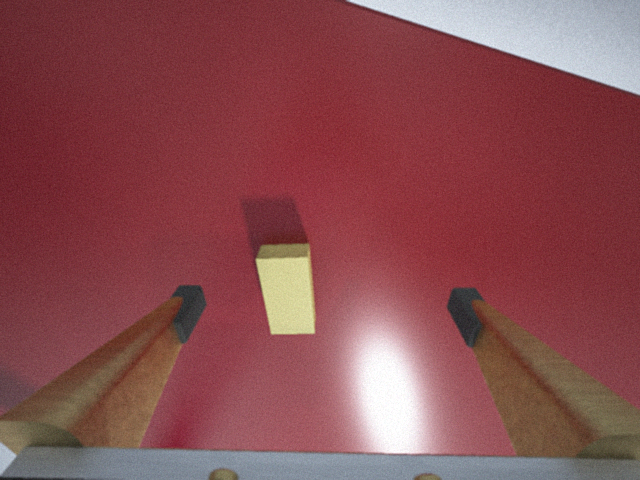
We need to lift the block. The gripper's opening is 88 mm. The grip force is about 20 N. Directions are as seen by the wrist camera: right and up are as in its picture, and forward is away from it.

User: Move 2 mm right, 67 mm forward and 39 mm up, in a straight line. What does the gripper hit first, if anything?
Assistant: Nothing

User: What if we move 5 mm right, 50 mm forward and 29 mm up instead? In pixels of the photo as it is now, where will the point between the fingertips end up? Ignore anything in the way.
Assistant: [333, 224]

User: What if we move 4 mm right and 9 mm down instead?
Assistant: [336, 319]

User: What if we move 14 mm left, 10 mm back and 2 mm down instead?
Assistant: [282, 308]

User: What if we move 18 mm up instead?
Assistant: [325, 247]
